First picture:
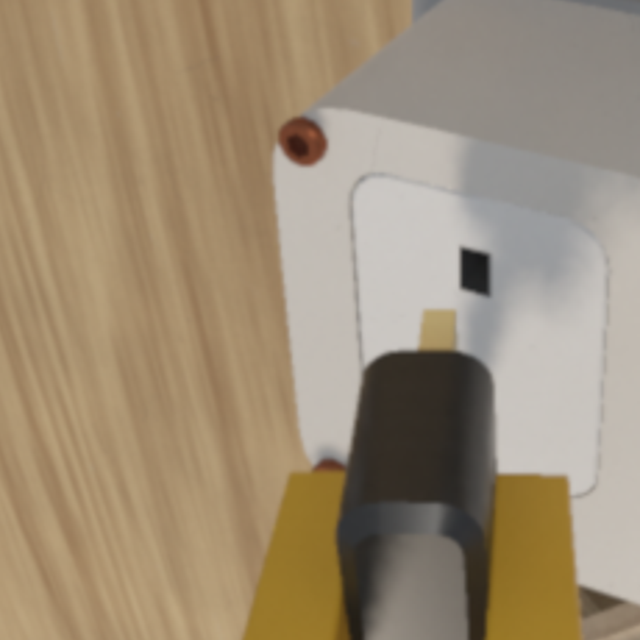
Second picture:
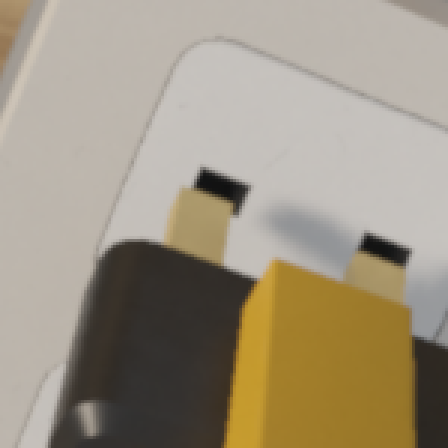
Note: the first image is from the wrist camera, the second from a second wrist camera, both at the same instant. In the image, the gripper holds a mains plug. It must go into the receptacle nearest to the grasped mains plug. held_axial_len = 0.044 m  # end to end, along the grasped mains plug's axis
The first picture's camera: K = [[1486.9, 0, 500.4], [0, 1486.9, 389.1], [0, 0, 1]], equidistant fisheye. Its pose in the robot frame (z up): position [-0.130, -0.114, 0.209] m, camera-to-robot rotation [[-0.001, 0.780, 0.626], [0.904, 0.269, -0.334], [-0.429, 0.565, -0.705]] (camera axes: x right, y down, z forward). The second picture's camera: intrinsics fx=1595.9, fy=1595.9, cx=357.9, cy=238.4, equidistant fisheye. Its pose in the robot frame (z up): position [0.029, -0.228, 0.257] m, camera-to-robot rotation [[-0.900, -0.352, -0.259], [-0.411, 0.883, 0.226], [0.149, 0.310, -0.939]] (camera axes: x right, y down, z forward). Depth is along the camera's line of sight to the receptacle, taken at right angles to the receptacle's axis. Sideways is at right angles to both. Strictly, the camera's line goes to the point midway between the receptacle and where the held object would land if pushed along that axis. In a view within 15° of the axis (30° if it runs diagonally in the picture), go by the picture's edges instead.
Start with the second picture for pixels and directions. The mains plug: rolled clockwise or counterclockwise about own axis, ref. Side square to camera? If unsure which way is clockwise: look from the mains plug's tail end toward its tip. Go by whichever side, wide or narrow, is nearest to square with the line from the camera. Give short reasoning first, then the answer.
Across its tip, its midline runs from [176, 195] to [398, 277]
Square to the camera, that would run from [168, 224] to [409, 250]
So it's rolled about 18° clockwise
Answer: Clockwise
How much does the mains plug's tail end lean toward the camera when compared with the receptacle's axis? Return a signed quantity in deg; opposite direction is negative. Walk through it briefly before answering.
Tip at [289, 237]
10 mm back along its center line: [282, 293]
If it were straight, that would be at [298, 265]
The difference has a component of 23.9 px away from the camera
At about 8.41 px/mm, that's 23.9 / 8.41 = 2.8 mm
Its tail end leans asin(2.8 / 10) = 16° that way, so its tip points toward the camera
Answer: -16
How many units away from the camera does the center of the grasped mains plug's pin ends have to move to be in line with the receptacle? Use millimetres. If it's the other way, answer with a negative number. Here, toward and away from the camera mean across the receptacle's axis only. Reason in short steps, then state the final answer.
The second picture: tip at [289, 237], receptacle at [302, 224]
The first picture: tip at [444, 398], receptacle at [476, 342]
Let g be the gap along the axis, d the offset away from the second picture's camera, and s the offset to the right in the second picture
s ≈ -2.0 mm
In the second picture it looks 0.9 mm out along the axis: 0.32 g + 0.95 d + 0.02 s = 0.9
In the first picture it looks 7.9 mm out along the axis: 0.7 g - 0.69 d - 0.2 s = 7.9
Solving: g = 8.8 mm, d = -2.0 mm
Answer: 2.0
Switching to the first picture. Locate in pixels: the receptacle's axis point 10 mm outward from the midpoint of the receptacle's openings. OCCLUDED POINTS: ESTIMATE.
[440, 386]
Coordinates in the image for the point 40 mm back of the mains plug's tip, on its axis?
[421, 637]
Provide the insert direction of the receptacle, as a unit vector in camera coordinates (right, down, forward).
[0.43, -0.56, 0.71]
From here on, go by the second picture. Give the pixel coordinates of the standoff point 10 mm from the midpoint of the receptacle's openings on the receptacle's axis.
[312, 250]
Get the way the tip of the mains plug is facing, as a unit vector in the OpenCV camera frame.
[0.03, -0.63, 0.77]
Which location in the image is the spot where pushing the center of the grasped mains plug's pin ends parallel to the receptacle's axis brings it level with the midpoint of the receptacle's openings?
[281, 215]
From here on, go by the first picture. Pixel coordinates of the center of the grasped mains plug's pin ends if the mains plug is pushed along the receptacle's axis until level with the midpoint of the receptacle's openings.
[475, 359]
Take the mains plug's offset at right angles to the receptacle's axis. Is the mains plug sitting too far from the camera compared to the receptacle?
Yes
